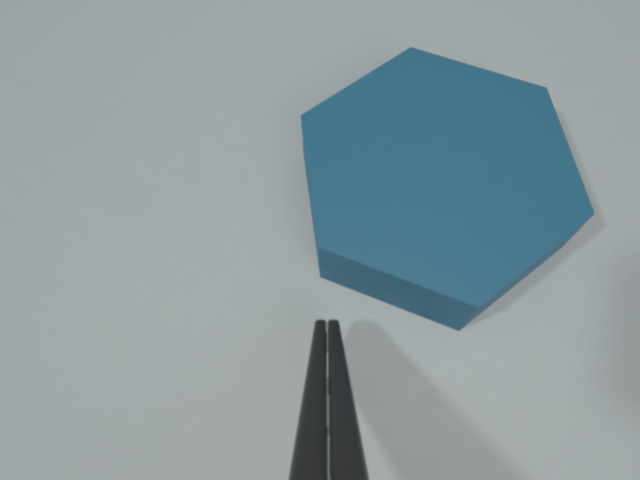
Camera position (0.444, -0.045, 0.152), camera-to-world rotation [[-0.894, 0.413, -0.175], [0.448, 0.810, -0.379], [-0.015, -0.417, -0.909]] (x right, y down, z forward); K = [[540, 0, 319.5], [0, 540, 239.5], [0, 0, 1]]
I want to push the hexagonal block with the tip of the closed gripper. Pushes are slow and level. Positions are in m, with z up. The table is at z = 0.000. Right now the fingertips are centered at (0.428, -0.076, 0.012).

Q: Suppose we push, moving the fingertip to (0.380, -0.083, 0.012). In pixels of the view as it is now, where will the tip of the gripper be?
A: (470, 241)

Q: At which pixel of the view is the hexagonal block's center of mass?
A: (433, 182)

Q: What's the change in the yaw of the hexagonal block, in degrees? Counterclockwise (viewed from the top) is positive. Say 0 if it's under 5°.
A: 24
